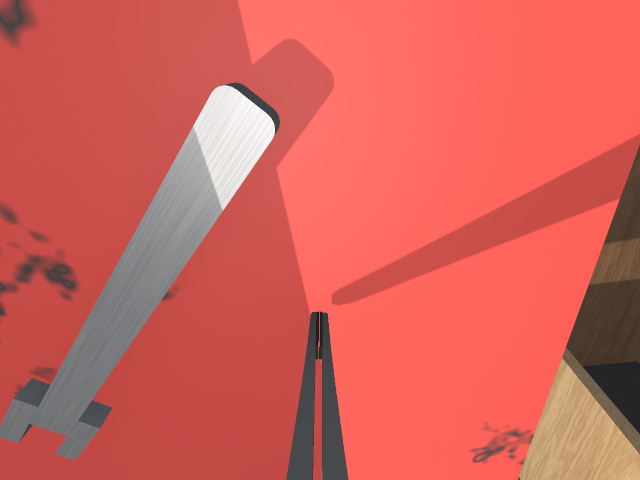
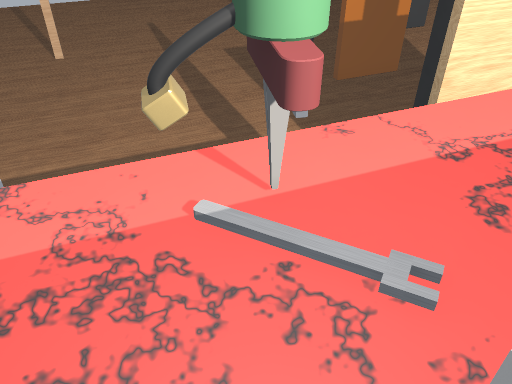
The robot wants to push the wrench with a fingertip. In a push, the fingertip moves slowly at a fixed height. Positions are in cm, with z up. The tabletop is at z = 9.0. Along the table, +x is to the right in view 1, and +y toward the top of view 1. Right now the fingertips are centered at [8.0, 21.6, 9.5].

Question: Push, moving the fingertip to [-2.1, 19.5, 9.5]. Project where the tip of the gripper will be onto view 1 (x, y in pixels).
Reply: [75, 351]

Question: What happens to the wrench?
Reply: It slides along with almost no turn.
